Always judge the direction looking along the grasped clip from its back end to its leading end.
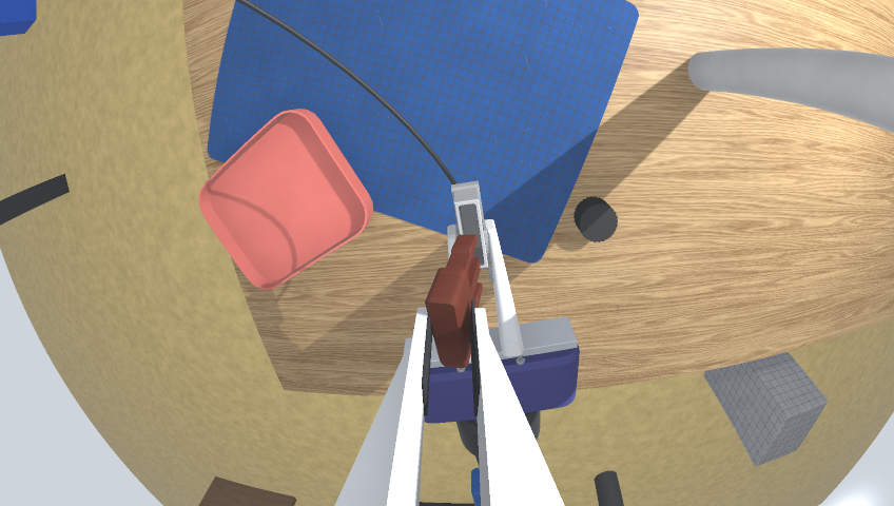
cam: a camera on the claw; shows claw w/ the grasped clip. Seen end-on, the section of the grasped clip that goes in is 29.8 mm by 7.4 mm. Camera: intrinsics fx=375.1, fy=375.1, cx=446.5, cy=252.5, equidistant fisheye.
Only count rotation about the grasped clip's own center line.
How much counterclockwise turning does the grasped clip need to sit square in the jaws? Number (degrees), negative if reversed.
-8
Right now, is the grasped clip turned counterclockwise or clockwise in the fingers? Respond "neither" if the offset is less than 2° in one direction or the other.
counterclockwise
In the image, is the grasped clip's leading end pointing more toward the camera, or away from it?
away
